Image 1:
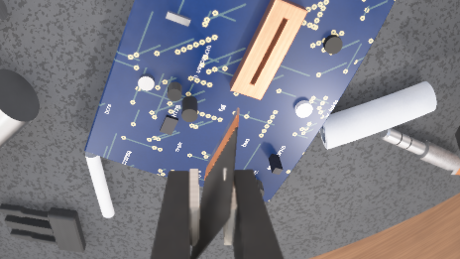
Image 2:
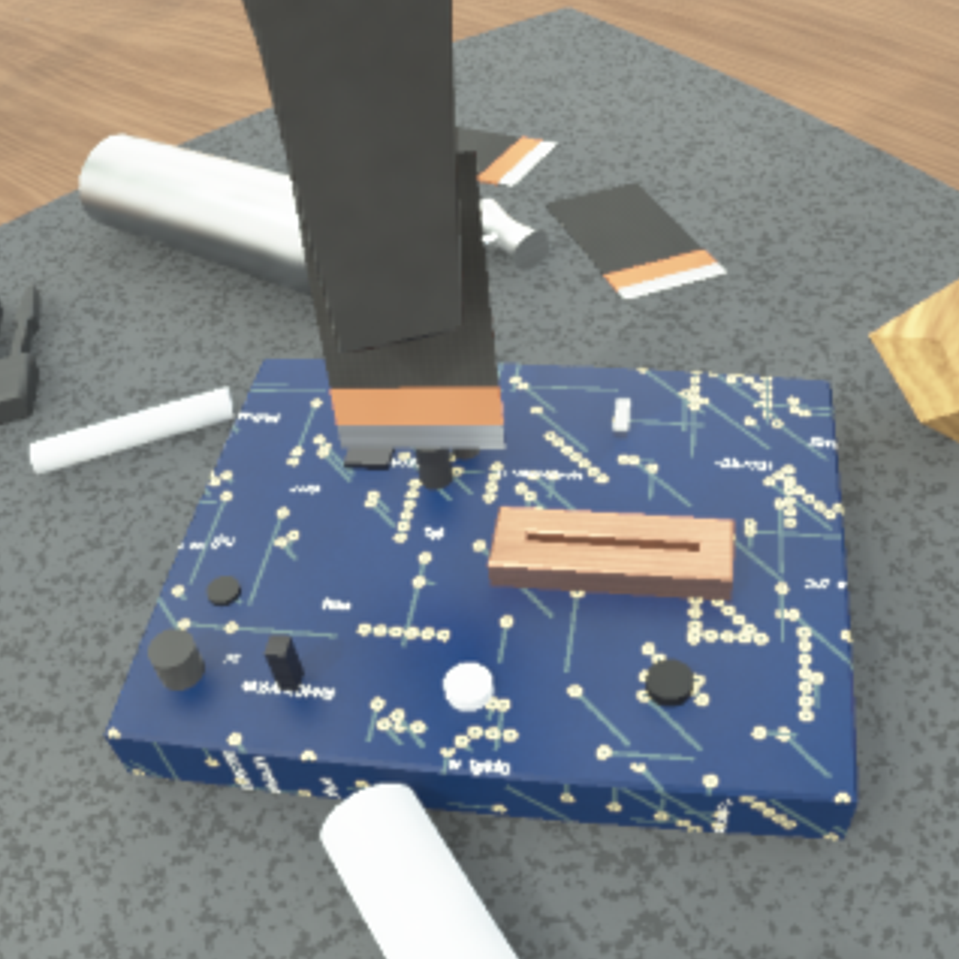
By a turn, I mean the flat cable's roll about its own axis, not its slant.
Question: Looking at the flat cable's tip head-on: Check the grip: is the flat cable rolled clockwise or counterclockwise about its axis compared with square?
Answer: Counterclockwise
